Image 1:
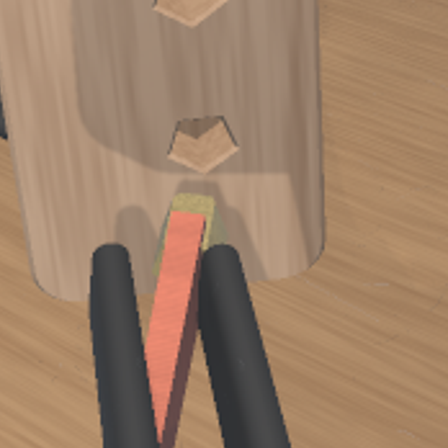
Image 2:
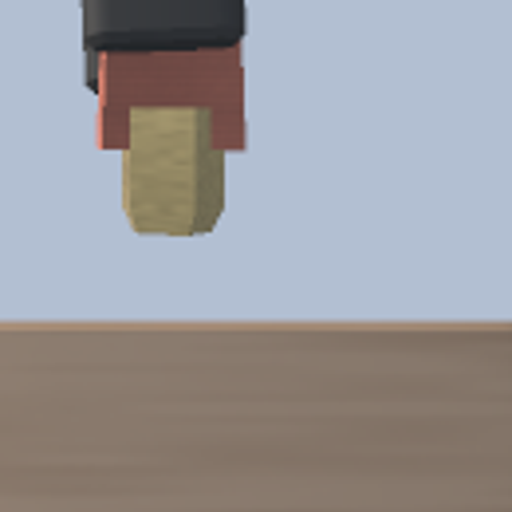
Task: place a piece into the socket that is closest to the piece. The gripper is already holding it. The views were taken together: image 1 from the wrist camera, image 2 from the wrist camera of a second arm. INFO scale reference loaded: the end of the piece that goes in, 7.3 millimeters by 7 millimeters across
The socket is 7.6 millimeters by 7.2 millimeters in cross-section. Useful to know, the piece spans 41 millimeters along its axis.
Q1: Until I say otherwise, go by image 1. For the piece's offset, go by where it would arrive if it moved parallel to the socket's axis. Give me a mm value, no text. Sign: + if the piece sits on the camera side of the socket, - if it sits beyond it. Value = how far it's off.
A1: -1.5
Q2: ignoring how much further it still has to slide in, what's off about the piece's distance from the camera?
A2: it's too far
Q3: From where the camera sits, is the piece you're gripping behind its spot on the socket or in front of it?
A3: Behind
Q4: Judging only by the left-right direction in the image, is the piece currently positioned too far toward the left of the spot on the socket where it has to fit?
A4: Yes
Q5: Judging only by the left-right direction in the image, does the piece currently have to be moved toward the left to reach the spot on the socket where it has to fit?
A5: No
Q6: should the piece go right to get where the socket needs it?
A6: yes
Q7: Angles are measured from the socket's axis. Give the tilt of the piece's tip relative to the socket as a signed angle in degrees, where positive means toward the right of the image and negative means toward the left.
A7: +17°
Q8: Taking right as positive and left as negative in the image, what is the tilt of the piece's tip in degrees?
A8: 17°
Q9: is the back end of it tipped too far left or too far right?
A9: left
